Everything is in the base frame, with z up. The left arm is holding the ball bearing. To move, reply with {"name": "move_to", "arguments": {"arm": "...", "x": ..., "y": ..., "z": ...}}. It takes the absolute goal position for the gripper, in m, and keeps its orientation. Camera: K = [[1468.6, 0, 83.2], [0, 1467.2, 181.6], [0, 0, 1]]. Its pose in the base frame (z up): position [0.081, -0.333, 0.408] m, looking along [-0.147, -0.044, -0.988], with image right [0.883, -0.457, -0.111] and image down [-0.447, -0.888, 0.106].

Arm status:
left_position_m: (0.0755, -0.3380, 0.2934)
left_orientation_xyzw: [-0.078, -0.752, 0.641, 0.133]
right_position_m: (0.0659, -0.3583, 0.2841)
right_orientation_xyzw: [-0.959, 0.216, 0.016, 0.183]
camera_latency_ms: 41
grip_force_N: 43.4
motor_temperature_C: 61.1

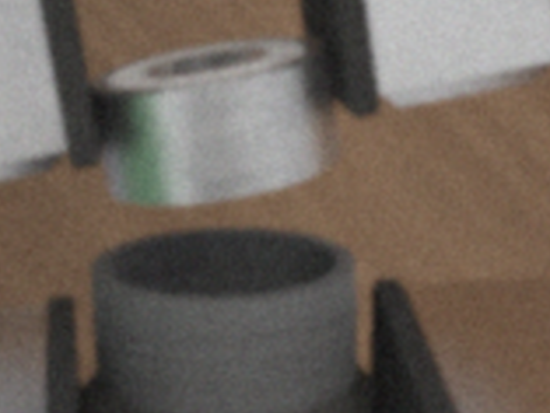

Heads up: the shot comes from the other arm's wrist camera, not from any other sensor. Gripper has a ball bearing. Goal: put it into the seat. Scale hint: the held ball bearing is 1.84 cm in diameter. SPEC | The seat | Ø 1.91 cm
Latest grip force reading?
43.4 N
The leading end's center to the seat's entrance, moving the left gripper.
{"name": "move_to", "arguments": {"arm": "left", "x": 0.0715, "y": -0.3454, "z": 0.2863}}
